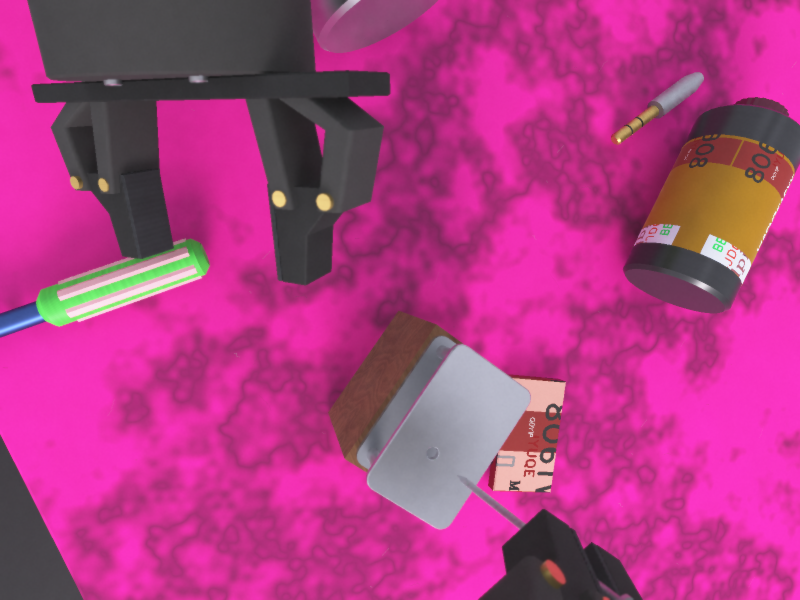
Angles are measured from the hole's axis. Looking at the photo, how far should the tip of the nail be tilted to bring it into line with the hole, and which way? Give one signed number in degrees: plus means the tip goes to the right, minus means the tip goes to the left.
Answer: 13°

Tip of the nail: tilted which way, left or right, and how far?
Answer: 13° to the left

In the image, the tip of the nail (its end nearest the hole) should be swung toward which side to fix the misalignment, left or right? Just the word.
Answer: right

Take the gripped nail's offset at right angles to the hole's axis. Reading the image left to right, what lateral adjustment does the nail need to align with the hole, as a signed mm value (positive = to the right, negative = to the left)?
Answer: -4.9 mm

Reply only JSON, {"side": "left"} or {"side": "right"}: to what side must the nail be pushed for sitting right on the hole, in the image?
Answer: {"side": "left"}

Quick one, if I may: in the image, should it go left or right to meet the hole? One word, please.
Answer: left

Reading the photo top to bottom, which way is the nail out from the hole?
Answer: Toward the bottom

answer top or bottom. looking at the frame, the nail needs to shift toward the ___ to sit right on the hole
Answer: top

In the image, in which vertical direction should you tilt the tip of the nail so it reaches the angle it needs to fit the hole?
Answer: Down
